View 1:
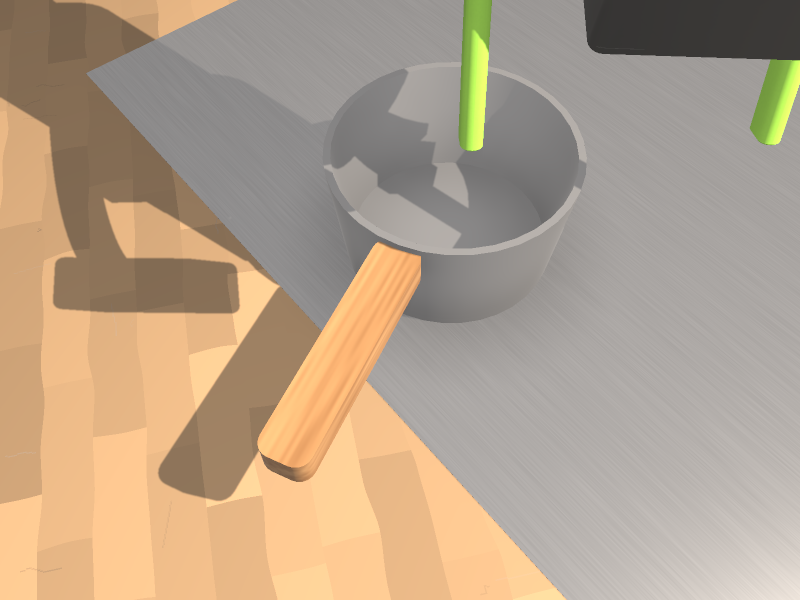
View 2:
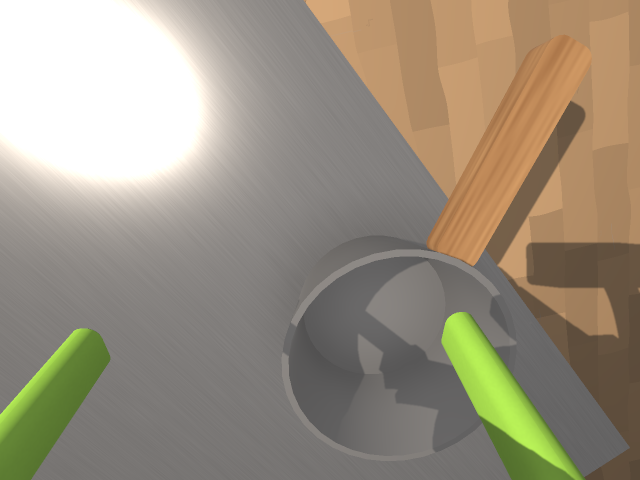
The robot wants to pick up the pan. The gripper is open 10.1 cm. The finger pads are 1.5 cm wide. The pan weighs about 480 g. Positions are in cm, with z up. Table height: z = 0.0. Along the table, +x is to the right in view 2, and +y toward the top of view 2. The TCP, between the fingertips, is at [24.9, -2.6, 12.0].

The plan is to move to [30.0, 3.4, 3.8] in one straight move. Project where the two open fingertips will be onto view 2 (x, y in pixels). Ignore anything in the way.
[289, 149] and [482, 145]

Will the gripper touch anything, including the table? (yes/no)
yes

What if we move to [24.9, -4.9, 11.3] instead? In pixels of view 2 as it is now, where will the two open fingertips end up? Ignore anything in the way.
[129, 397] and [428, 382]

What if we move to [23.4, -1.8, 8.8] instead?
[115, 282] and [374, 272]

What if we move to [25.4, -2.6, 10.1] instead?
[155, 316] and [435, 304]

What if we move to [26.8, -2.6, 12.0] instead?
[173, 343] and [502, 328]

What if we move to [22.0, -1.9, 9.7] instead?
[60, 294] and [342, 283]

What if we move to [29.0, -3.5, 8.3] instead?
[264, 313] and [498, 304]

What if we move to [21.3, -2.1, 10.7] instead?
[17, 311] and [325, 298]

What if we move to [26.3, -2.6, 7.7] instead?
[201, 290] and [432, 281]
